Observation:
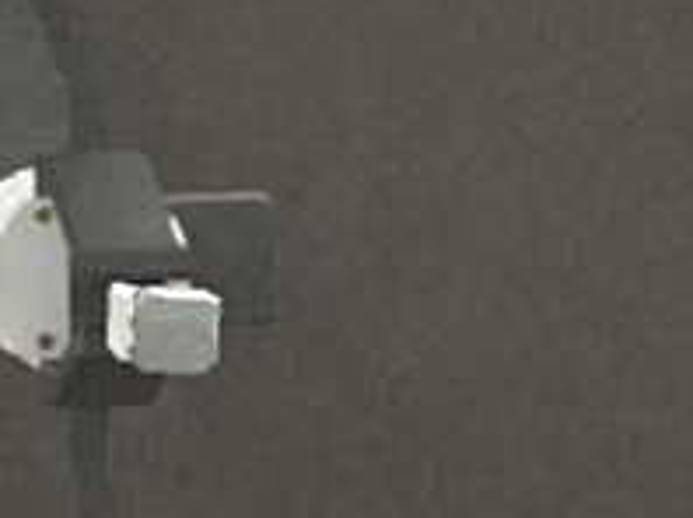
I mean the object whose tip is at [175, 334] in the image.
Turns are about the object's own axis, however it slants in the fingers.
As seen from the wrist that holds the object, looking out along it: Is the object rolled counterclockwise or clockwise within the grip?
Counterclockwise
